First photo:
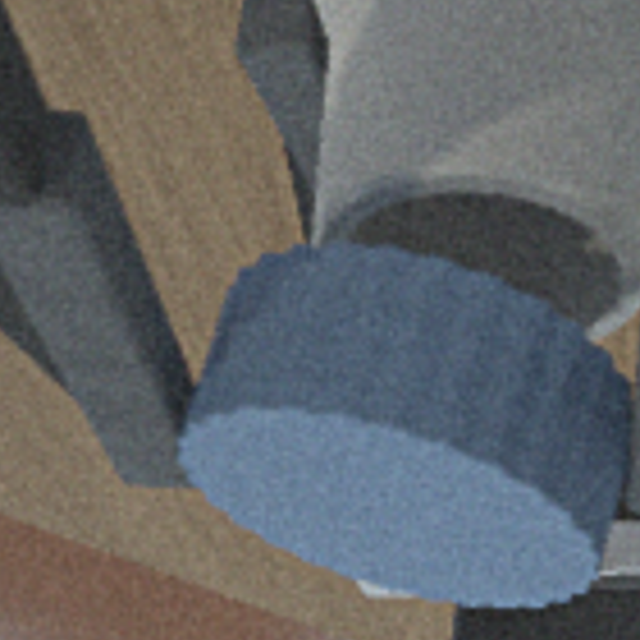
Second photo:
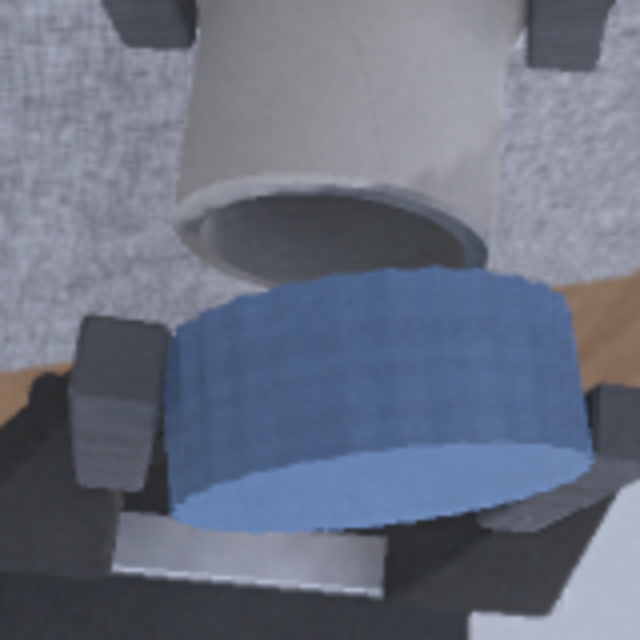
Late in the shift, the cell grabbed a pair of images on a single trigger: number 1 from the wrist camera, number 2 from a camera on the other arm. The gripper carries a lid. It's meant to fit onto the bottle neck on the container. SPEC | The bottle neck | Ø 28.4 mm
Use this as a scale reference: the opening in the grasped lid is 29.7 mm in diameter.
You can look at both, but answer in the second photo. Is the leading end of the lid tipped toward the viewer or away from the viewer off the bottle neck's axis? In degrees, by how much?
1° toward

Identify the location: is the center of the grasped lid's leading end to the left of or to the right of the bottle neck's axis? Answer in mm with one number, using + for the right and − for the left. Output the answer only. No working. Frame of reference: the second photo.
+3.8

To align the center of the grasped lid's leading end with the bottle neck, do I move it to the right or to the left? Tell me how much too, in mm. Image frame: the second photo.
3.8 mm left

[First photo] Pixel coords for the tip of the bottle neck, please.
[482, 276]

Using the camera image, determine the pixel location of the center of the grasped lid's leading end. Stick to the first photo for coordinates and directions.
[433, 369]

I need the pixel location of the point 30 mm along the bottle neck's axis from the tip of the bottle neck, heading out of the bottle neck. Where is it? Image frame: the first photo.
[460, 618]

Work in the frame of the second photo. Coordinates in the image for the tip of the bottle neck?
[334, 248]

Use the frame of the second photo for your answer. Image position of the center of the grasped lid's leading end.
[369, 336]

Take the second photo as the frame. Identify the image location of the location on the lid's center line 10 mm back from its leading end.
[382, 450]

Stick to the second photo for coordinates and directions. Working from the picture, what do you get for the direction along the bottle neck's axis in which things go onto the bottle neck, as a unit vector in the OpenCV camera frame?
[0.05, -0.93, 0.36]

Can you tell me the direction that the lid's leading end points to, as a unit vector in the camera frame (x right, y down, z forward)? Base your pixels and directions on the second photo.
[-0.14, -0.94, 0.31]

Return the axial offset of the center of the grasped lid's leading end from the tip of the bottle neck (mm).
8.1

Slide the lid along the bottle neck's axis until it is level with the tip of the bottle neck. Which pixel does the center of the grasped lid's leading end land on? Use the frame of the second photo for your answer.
[377, 249]

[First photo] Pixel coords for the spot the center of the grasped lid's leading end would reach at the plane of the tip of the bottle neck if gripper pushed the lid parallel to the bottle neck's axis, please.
[440, 281]

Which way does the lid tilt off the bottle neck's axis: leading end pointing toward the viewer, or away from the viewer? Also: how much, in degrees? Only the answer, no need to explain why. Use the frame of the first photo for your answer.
1° toward

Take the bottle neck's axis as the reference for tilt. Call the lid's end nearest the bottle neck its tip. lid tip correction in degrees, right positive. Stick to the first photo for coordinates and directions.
-11

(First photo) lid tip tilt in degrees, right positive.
11
